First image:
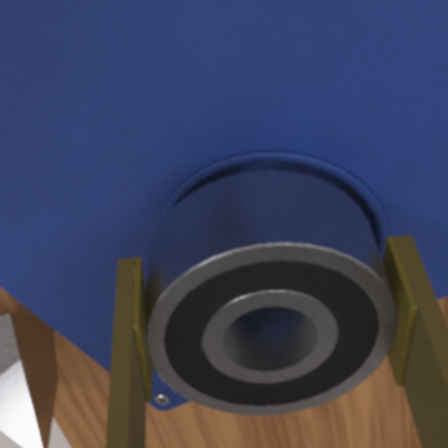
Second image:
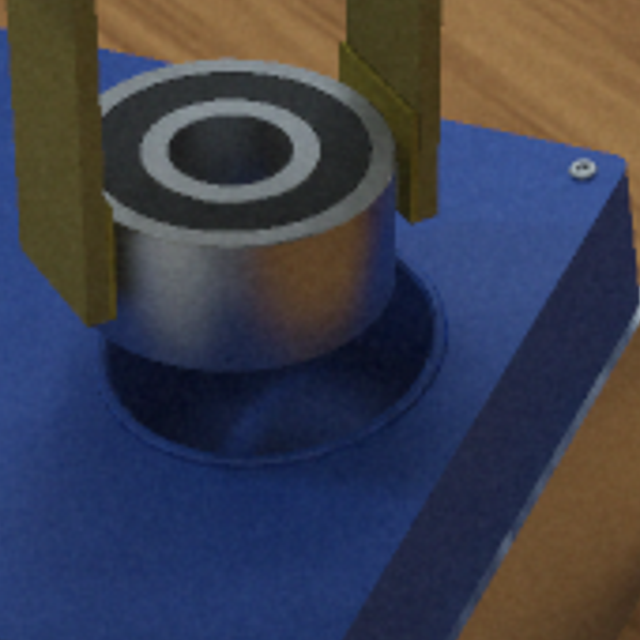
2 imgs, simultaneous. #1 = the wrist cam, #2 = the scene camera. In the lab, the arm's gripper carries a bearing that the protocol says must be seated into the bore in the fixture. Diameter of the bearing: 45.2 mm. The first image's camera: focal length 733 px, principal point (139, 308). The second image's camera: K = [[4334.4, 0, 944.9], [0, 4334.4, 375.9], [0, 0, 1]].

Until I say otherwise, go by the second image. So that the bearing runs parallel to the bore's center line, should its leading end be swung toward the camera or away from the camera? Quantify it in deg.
4° away

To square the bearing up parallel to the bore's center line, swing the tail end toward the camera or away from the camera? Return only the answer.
Toward

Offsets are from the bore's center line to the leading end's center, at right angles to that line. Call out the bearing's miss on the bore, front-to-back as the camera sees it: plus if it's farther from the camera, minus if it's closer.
+4.1 mm

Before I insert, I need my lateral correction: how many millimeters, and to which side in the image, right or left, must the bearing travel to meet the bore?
3.4 mm, right

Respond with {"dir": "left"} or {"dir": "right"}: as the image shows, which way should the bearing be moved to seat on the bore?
{"dir": "right"}
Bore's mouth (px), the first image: (269, 251)
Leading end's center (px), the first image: (258, 264)
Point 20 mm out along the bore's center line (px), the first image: (265, 318)
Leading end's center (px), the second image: (233, 272)
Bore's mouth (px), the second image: (270, 339)
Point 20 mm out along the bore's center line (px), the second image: (251, 232)
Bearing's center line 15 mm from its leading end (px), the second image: (231, 184)
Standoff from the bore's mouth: 9.9 mm
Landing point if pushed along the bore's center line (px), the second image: (243, 324)
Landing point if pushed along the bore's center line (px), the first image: (261, 233)
